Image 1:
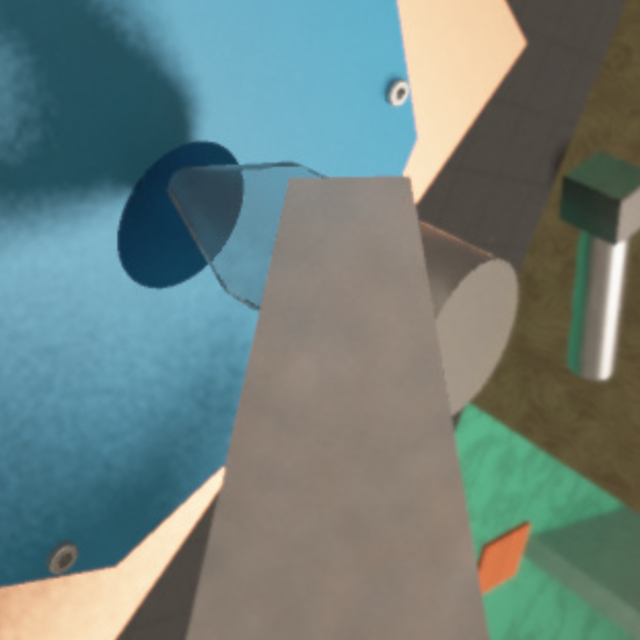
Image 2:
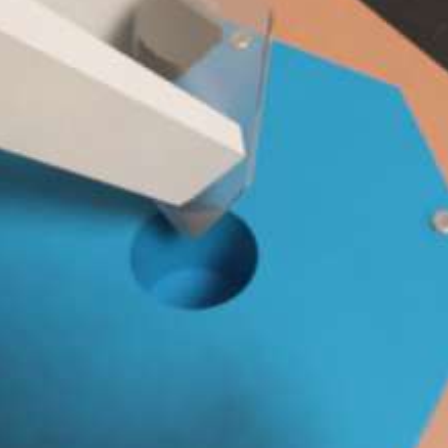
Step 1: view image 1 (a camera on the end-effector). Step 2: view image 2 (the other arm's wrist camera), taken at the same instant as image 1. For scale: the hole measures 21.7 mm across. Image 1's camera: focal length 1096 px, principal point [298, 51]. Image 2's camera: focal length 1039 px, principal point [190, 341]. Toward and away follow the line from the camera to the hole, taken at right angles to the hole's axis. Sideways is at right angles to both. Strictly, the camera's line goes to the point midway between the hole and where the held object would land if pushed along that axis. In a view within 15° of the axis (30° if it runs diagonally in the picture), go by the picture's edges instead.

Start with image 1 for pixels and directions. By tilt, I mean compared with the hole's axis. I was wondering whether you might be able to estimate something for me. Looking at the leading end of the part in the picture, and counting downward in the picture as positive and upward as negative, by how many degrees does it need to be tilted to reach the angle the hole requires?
-3°
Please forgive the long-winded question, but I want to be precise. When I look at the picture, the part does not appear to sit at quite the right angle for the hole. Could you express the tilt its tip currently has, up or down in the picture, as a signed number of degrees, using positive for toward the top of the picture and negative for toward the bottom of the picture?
-3°
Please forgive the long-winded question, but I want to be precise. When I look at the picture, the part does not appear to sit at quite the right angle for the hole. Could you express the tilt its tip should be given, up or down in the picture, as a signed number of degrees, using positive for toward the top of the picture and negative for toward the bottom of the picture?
+3°
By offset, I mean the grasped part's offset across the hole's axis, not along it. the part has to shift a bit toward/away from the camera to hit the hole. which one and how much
away, 4.1 mm
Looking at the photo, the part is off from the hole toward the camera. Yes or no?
Yes
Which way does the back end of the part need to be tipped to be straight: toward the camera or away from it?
The back end needs to be tipped toward the camera.
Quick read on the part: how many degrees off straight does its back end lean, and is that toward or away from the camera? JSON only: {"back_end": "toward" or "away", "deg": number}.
{"back_end": "away", "deg": 2}
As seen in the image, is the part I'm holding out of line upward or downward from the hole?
upward
